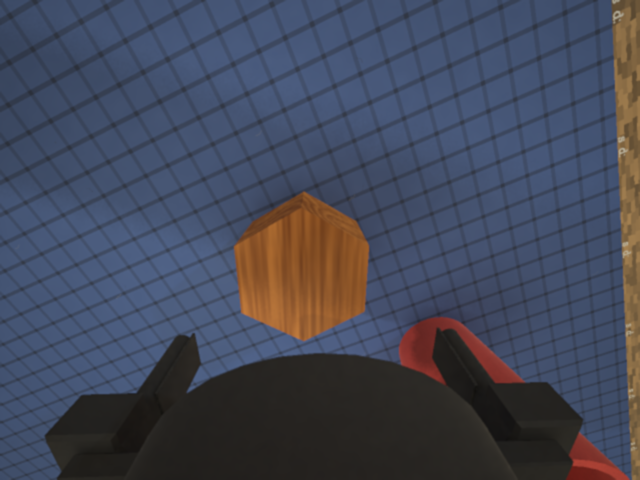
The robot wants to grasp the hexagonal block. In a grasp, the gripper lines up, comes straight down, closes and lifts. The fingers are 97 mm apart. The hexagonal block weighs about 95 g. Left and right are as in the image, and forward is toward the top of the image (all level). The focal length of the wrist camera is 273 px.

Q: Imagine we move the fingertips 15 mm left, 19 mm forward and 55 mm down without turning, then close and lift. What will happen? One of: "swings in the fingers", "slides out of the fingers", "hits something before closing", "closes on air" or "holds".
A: holds

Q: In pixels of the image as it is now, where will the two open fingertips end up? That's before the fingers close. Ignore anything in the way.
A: (204, 253) and (373, 250)

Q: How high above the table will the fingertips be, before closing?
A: 20 mm

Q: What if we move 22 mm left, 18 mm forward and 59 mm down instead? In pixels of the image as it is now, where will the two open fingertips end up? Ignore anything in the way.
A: (195, 252) and (360, 249)

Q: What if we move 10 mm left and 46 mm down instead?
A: (213, 291) and (383, 287)

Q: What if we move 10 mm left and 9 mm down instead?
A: (184, 334) and (404, 329)

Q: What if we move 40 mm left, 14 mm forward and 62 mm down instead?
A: (168, 257) and (329, 254)
